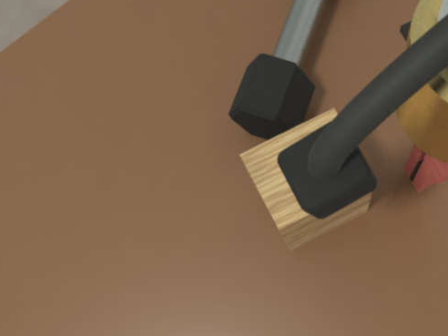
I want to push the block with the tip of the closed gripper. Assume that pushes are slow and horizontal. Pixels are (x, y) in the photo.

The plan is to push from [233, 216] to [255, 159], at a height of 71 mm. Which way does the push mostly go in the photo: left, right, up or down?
up

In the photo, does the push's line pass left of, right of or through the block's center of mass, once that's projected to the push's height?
Left of it

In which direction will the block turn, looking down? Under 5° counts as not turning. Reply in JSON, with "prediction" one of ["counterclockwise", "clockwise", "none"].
{"prediction": "clockwise"}
